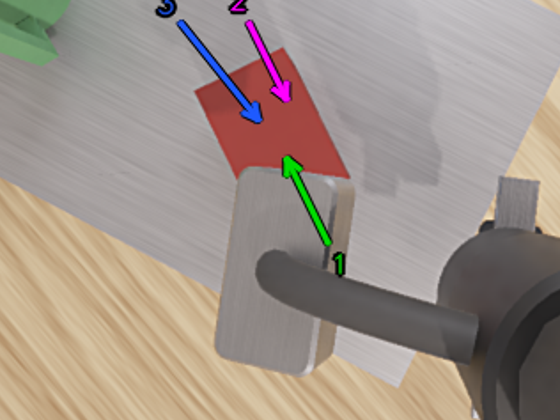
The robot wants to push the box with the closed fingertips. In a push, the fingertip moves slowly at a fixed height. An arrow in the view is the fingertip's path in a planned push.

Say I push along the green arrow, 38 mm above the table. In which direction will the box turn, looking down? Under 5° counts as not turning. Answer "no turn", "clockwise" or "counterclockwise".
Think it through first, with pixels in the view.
The push goes from [328, 242] to [287, 159].
In the view, it goes mostly up.
The center of mass is at [277, 137].
The push's line passes through the center of mass.
Pushing up, through the center of mass, slides it with almost no turn.
Answer: no turn
